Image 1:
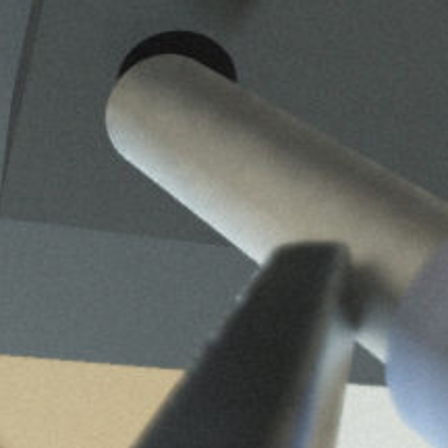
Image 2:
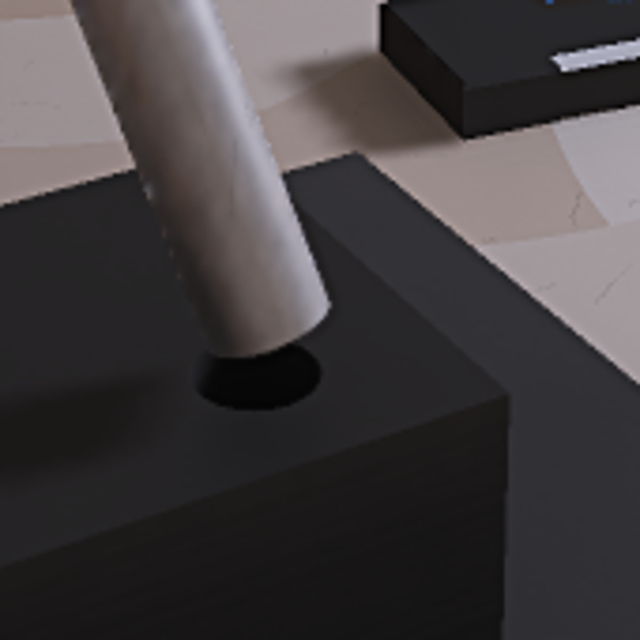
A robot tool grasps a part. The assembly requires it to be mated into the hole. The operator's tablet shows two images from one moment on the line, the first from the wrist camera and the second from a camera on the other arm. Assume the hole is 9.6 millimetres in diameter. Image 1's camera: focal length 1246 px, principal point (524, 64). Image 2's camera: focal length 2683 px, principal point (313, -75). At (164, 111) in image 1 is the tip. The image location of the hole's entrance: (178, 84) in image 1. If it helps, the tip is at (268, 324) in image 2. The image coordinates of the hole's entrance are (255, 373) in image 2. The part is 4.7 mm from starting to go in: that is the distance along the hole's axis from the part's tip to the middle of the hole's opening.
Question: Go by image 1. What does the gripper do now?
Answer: Swing the part's rear end 20° left and 6° away from the camera, pivoting on its tip. Move the part 1 mm right. Then slide it straight in.
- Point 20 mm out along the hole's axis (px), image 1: (196, 207)
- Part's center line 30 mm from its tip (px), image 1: (360, 242)
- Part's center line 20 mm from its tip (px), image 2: (169, 72)
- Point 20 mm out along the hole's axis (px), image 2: (251, 128)
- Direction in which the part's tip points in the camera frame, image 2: [0.34, 0.91, 0.25]
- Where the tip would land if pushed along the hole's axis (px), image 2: (269, 380)
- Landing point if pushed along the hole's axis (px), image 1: (161, 86)
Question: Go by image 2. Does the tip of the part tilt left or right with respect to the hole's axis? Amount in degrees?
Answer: Right, 19°
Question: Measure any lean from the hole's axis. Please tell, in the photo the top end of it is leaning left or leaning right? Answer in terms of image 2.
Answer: left
